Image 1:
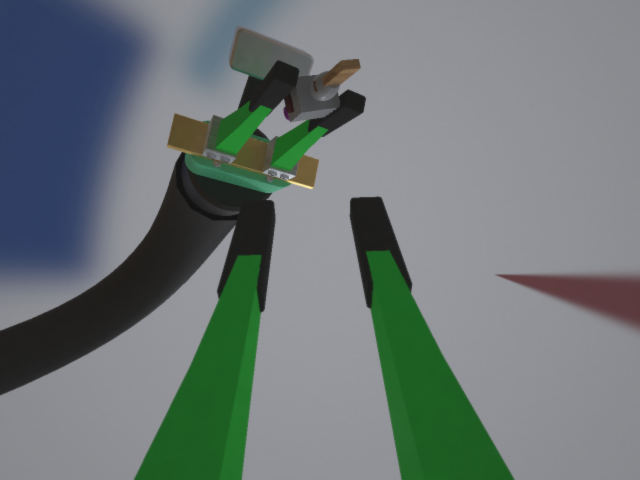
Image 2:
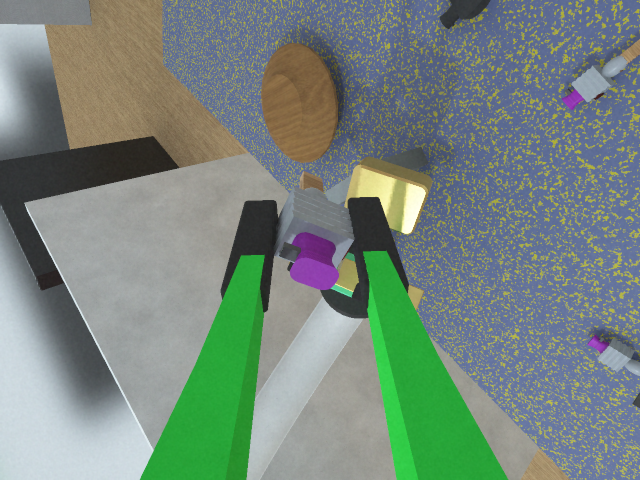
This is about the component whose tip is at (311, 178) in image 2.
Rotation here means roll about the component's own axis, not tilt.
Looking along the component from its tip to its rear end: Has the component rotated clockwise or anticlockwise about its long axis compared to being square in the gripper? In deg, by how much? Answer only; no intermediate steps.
27° anticlockwise
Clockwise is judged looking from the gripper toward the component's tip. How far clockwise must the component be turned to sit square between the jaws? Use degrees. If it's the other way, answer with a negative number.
-27
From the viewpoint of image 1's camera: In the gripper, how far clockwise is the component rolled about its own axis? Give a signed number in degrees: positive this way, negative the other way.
-27
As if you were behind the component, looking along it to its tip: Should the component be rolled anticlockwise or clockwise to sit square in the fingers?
anticlockwise
